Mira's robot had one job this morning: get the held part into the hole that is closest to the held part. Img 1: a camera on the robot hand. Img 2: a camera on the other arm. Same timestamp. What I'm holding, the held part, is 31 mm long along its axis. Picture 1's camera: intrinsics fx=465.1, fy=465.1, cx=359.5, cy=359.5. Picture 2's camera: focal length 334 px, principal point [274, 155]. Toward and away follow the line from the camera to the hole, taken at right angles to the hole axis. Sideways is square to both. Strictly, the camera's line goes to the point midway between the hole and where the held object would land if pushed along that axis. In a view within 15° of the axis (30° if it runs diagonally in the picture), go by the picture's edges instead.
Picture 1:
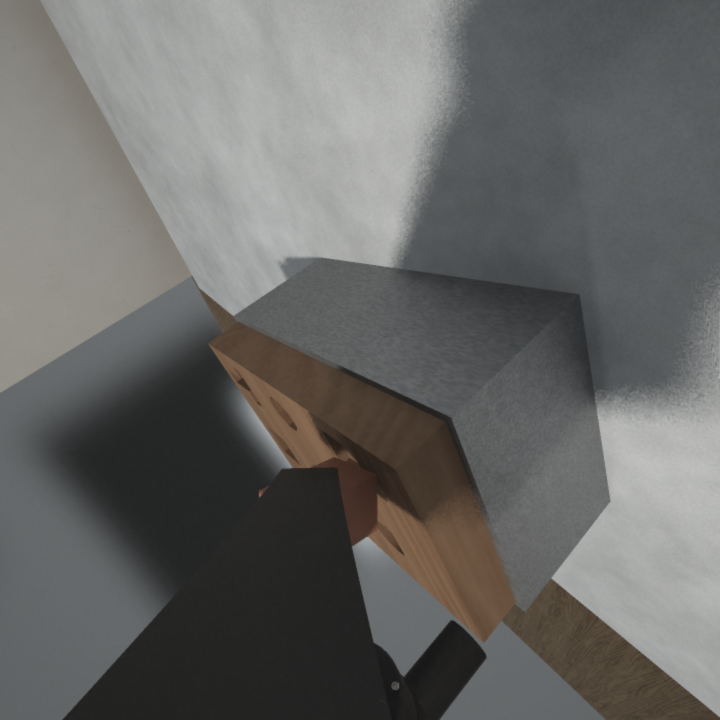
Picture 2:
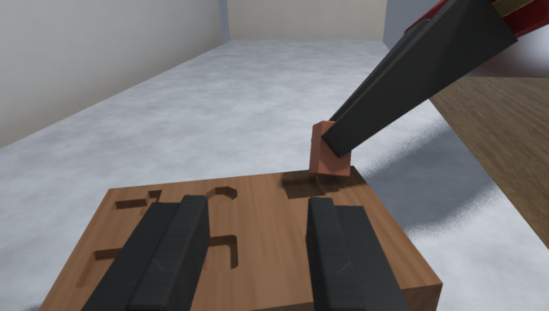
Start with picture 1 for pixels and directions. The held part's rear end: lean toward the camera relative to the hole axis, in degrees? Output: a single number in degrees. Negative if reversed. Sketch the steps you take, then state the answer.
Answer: If it were straight, the held part would be seen about 80° from end-on
It's seen about 52° from end-on
Its rear end leans 80 - 52 = 28° toward the camera, so its tip points away from the camera
Answer: 28

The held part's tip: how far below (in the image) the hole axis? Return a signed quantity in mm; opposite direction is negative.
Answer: 10.9

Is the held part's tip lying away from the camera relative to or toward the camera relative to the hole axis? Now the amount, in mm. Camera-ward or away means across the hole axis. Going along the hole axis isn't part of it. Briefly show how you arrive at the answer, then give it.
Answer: Picture 1: tip at [356, 491], hole at [344, 459]
Picture 2: tip at [328, 175], hole at [302, 186]
Let g be the gap along the axis, d the offset away from picture 1's camera, and s the offset downward in picture 1
s ≈ 10.9 mm
In picture 1 it looks 3.8 mm out along the axis: 0.98 g + 0.2 d - 0.01 s = 3.8
In picture 2 it looks 7.2 mm out along the axis: 0.85 g - 0.43 d - 0.29 s = 7.2
Solving: g = 6.3 mm, d = -11.6 mm
Answer: toward, 11.6 mm

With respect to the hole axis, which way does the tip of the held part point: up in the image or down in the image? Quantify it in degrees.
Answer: down, 12 degrees

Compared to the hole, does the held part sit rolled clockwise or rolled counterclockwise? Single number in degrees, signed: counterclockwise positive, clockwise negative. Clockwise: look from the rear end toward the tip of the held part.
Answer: 1

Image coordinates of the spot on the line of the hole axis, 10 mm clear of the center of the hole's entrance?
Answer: [323, 478]

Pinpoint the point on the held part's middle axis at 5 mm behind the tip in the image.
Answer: [345, 497]

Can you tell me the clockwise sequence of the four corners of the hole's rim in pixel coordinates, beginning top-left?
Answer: [316, 427], [349, 451], [373, 492], [339, 466]

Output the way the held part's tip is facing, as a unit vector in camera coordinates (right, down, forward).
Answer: [0.69, -0.18, 0.70]

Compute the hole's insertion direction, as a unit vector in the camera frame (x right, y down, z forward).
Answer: [0.73, -0.59, 0.35]

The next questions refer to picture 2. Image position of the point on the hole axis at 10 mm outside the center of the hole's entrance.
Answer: [302, 172]

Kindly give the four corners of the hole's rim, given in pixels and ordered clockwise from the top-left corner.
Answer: [282, 179], [315, 176], [324, 194], [288, 198]

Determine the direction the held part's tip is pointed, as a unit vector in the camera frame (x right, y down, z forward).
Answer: [-0.09, 0.99, -0.07]

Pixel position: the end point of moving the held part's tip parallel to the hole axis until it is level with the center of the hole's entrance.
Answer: [327, 184]

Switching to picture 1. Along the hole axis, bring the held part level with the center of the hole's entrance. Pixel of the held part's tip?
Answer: [370, 478]
